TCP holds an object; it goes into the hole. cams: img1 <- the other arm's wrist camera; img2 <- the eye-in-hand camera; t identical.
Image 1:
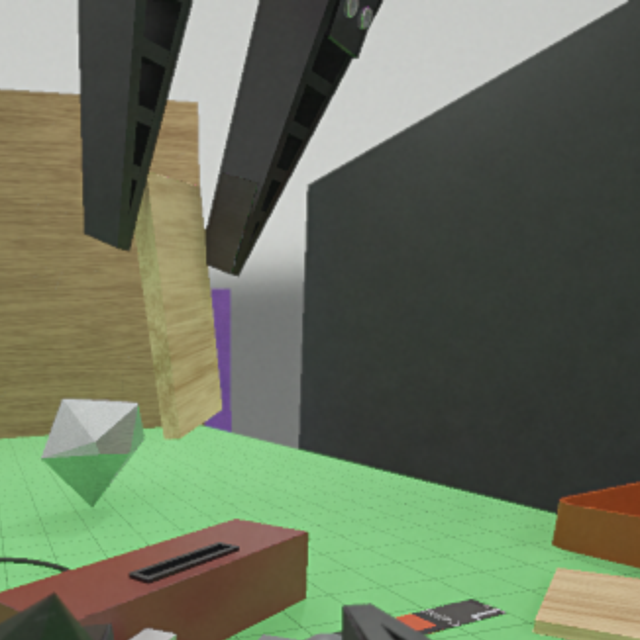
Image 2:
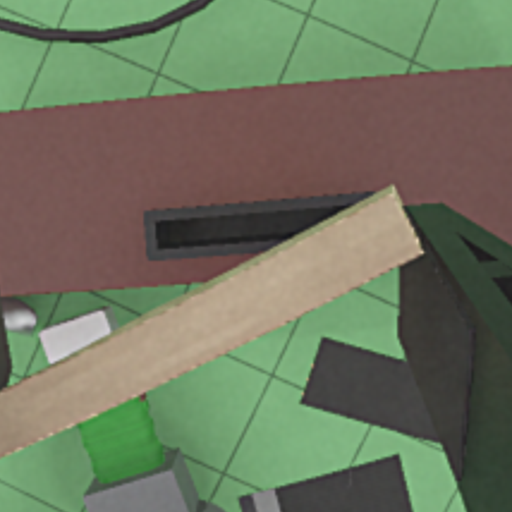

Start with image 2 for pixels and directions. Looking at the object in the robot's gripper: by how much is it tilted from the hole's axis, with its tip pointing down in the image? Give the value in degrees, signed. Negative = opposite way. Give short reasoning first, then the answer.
Tip at (276, 266)
50 mm back along its center line: (224, 305)
If it were straight, that would be at (281, 303)
The difference has a component of 3.5 px down in the image
At about 8.47 px/mm, that's 3.5 / 8.47 = 0.4 mm
Its rear end leans asin(0.4 / 50) = 0° that way
Answer: 0
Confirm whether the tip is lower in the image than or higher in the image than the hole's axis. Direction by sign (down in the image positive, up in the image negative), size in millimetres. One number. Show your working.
Tip at (276, 266), hole at (262, 226)
Gap along the axis ≈ 52.2 mm
Pushed straight in, it lands at (273, 246)
Its miss has a component of 19.8 px down in the image
Scale that way ≈ 4.51 px/mm
Offset = 19.8 / 4.51 = 4.4 mm
Answer: 4.4
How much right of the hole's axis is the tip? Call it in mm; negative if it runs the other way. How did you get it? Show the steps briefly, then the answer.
Tip at (276, 266), hole at (262, 226)
Gap along the axis ≈ 52.2 mm
Pushed straight in, it lands at (273, 246)
Its miss has a component of 11.5 px right
Scale that way ≈ 4.5 px/mm
Offset = 11.5 / 4.5 = 2.6 mm
Answer: 2.6
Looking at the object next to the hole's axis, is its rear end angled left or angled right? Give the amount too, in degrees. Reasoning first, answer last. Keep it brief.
Tip at (276, 266)
50 mm back along its center line: (224, 305)
If it were straight, that would be at (281, 303)
The difference has a component of 56.4 px left
At about 8.53 px/mm, that's 56.4 / 8.53 = 6.6 mm
Its rear end leans asin(6.6 / 50) = 8° that way, so its tip points right
Answer: left, 8°
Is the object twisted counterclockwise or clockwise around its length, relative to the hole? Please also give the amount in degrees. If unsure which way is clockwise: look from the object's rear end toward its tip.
counterclockwise, 23°
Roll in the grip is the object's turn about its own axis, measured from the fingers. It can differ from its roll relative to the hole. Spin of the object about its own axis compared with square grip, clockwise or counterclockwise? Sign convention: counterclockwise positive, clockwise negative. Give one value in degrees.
23
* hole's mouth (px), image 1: (186, 559)
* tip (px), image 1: (195, 423)
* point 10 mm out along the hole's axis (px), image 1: (185, 534)
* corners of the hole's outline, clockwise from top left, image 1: (136, 572), (219, 544), (231, 546), (148, 576)
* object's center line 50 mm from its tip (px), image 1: (177, 270)
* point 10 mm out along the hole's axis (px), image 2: (262, 229)
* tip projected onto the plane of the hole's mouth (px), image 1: (199, 559)
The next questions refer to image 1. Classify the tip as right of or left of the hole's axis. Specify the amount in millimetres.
right, 4.8 mm
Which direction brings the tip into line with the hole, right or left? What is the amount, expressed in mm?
left, 4.8 mm
